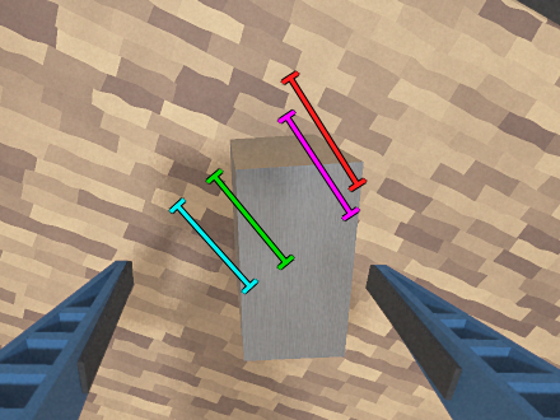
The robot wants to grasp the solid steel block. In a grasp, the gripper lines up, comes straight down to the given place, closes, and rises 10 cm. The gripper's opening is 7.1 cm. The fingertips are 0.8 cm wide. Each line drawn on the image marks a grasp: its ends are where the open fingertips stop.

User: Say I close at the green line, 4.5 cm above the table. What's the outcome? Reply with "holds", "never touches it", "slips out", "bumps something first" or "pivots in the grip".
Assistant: bumps something first
